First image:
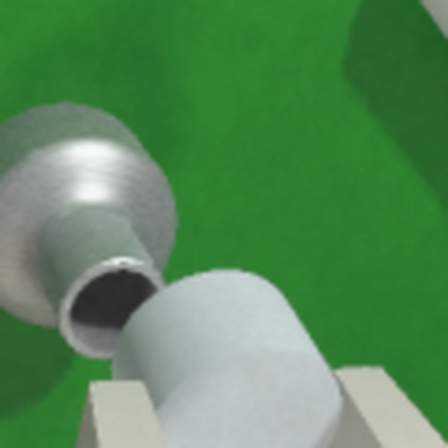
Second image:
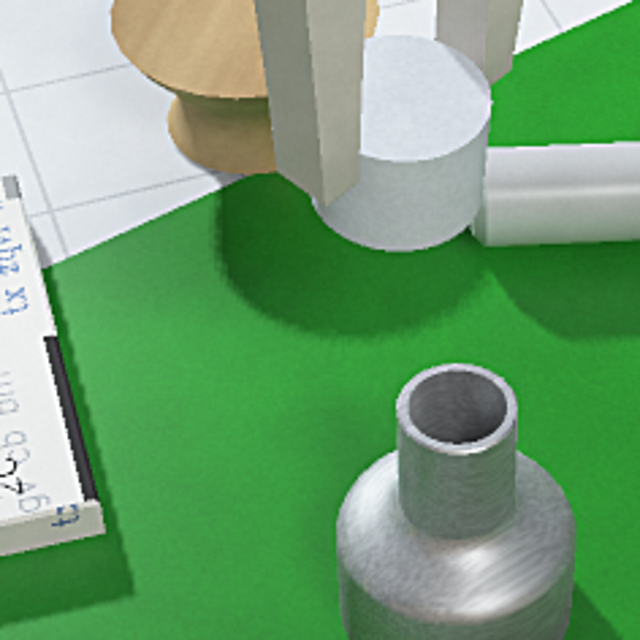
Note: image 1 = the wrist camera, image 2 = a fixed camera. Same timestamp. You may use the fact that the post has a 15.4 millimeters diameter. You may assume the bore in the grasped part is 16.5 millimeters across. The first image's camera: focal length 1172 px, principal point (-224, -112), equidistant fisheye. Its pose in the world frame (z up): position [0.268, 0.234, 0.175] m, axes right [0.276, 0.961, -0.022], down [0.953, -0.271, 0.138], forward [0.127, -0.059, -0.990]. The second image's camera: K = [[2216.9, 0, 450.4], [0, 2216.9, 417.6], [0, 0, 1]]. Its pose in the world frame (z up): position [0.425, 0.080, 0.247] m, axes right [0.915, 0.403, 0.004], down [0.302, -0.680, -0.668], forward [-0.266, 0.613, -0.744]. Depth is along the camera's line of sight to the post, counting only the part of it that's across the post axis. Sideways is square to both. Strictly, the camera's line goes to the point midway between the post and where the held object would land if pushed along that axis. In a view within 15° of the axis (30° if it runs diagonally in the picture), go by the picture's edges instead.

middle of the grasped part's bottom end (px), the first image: (203, 350)
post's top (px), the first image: (115, 311)
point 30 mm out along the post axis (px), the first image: (178, 435)
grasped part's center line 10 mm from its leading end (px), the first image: (229, 404)
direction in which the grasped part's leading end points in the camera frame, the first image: [0.04, -0.22, 0.98]
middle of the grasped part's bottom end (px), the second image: (396, 188)
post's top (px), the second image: (457, 406)
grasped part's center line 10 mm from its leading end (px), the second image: (399, 127)
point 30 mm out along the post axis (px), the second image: (459, 232)
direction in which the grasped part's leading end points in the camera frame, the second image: [-0.06, 0.62, 0.78]
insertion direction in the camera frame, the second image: [0.00, 0.67, 0.74]
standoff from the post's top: 30 mm
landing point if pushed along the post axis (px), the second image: (399, 360)
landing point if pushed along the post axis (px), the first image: (133, 237)
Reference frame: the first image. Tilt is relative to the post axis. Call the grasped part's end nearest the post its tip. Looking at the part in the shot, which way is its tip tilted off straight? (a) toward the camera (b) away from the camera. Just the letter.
a
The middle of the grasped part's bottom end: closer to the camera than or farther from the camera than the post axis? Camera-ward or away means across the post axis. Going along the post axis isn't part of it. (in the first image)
closer
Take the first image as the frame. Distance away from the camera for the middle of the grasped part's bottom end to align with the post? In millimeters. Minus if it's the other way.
9
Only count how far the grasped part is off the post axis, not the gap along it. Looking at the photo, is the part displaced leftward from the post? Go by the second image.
Yes
